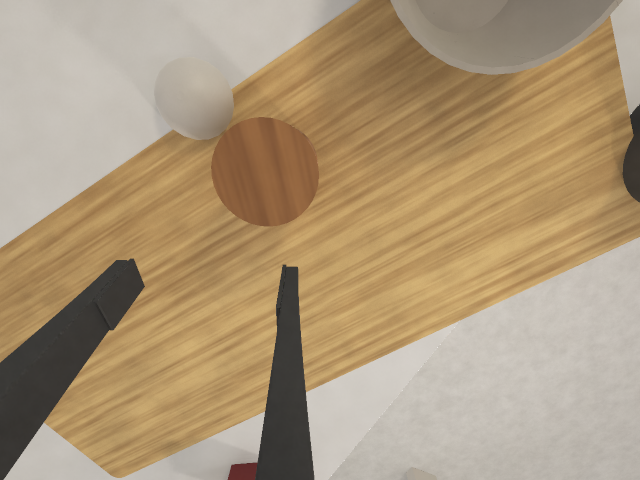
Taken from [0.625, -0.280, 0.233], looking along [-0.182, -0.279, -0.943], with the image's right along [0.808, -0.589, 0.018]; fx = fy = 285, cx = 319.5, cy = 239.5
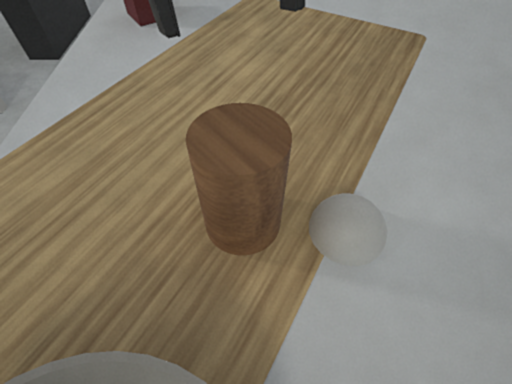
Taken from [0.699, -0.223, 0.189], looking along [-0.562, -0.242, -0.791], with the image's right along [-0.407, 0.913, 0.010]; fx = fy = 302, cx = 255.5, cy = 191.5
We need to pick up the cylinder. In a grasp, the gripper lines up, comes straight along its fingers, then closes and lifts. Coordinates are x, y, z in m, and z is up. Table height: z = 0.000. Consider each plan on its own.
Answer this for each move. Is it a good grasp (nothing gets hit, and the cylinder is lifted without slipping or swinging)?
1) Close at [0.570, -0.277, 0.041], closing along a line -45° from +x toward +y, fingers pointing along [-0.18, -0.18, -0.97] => No.
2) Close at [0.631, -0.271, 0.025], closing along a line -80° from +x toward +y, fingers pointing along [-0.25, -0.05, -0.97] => No.
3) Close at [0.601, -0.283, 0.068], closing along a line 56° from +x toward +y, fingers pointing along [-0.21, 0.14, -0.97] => Yes.
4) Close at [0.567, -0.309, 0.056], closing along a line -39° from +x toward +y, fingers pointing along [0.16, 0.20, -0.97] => No.
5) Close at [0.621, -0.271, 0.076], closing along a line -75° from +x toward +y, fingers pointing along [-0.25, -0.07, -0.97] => No.
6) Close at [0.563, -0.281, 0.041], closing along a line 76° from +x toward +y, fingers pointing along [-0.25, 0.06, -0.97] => No.
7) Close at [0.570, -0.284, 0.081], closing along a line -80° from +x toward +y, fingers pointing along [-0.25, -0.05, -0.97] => No.
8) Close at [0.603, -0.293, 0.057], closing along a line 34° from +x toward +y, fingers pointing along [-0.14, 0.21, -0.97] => Yes.
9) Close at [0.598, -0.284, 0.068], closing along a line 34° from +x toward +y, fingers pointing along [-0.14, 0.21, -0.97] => Yes.
